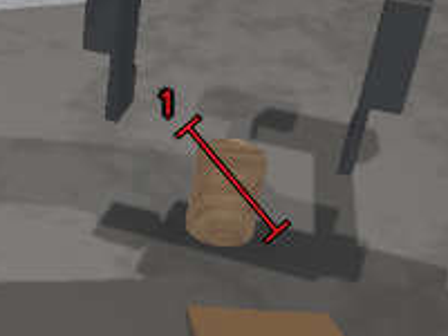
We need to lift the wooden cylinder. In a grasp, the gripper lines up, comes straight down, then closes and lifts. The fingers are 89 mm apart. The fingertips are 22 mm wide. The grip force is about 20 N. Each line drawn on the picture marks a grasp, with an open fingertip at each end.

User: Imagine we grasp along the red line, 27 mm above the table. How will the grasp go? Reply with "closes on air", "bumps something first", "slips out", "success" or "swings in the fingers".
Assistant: success
